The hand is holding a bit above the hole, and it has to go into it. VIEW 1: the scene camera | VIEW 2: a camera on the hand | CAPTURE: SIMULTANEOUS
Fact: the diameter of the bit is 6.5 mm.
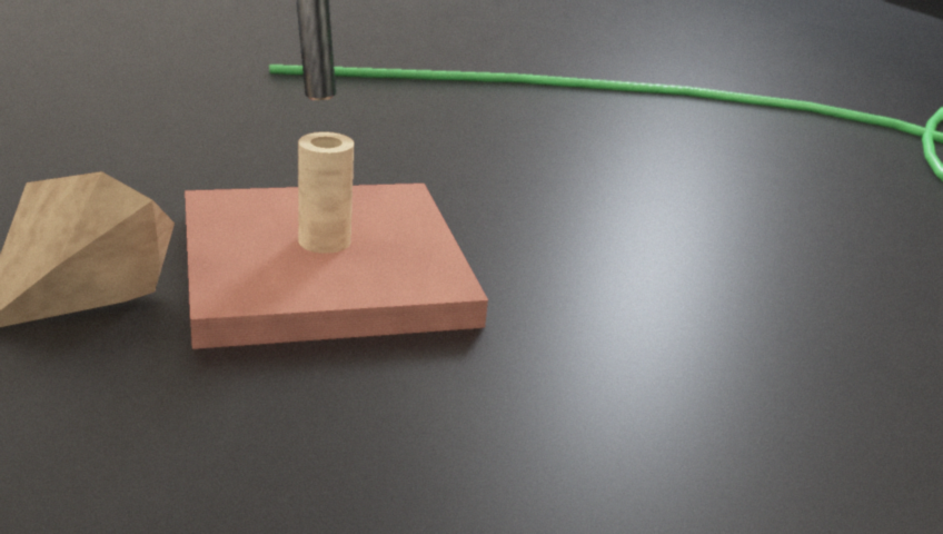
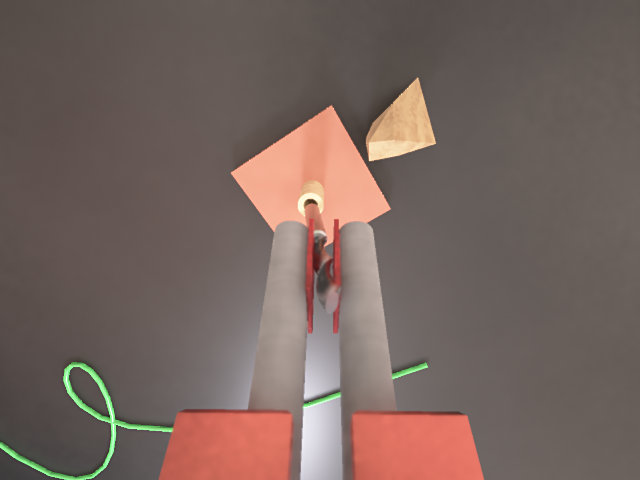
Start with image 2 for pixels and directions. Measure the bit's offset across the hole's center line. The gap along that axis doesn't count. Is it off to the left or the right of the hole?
right
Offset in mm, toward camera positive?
1.3 mm
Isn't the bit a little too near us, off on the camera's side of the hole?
Yes
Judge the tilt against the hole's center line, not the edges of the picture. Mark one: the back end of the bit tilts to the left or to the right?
right
